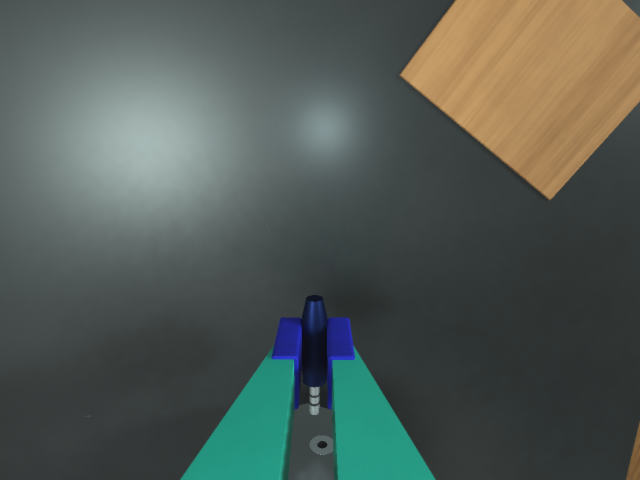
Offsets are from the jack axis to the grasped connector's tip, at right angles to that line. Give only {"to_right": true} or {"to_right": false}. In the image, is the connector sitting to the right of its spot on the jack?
{"to_right": false}
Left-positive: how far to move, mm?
-2.9 mm
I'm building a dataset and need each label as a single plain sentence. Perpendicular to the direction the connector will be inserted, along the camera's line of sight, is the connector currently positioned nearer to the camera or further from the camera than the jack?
It is positioned further from the camera.
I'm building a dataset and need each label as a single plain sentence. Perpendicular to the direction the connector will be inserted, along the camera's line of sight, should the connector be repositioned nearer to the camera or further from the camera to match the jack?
It should be repositioned nearer to the camera.
